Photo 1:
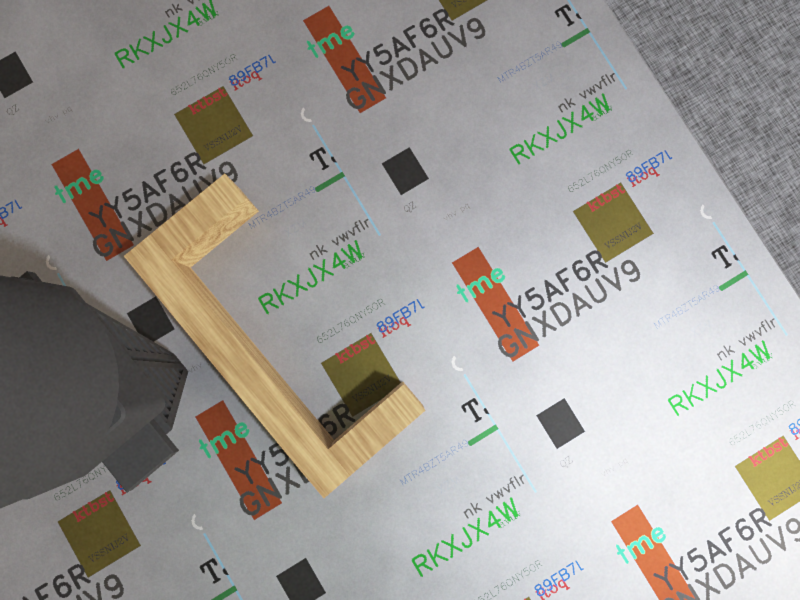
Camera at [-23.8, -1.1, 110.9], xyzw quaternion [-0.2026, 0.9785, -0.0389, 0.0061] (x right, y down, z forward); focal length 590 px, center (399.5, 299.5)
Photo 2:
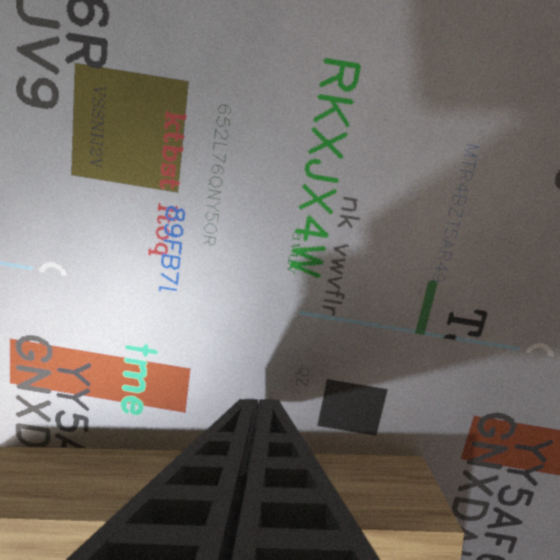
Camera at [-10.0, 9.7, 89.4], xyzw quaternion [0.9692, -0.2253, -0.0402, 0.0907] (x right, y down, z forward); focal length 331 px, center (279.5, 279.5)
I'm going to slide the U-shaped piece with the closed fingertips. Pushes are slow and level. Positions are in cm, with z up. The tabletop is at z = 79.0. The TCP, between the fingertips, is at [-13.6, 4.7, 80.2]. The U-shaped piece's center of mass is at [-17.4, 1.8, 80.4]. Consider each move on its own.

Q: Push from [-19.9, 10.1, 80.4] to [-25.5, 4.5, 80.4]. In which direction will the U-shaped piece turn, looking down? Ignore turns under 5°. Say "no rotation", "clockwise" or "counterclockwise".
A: counterclockwise

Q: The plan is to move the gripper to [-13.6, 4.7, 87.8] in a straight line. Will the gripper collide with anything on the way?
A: No

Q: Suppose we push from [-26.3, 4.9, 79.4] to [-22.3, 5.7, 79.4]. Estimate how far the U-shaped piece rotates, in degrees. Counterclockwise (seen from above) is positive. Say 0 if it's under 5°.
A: -9

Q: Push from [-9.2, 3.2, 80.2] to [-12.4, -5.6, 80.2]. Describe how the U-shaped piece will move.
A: It slides, and turns clockwise by about 30° (seen from above).

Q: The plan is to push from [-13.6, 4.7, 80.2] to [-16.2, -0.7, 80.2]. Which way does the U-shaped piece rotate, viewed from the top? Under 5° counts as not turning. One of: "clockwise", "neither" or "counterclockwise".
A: clockwise

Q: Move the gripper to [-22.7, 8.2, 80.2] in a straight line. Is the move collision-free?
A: Yes.
